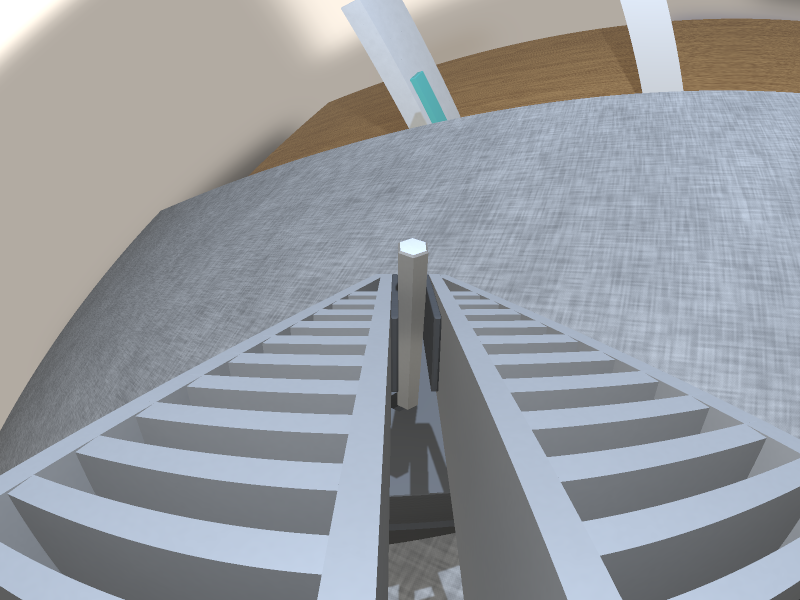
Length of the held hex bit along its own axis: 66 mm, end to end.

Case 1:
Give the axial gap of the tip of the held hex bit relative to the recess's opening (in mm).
1 mm

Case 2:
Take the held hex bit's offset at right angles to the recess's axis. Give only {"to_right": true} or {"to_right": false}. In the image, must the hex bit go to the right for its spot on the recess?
{"to_right": false}

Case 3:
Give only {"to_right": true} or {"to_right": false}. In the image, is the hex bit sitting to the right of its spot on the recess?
{"to_right": true}

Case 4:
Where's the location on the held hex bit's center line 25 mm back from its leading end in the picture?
(409, 356)

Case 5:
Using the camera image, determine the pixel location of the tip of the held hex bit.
(407, 400)

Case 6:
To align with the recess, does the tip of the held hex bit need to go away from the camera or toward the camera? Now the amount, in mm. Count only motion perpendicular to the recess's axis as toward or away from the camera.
0 mm

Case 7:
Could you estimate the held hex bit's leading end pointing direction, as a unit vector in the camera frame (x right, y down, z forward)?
[0.00, 0.73, 0.68]

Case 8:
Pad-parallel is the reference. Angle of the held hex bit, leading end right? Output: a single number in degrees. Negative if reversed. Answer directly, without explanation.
0

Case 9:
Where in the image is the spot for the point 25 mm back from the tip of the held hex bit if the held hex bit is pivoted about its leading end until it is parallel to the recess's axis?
(409, 356)
